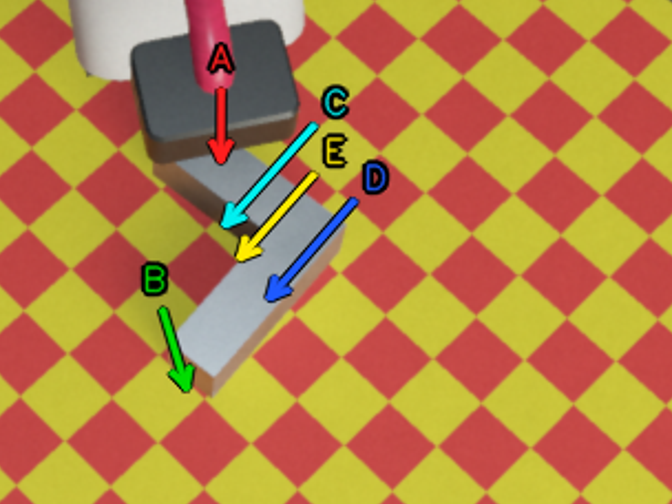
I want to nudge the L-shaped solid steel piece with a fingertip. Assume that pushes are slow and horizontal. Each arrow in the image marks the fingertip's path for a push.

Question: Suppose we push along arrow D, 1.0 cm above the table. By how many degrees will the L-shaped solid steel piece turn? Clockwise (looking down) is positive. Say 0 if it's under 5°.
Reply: 34
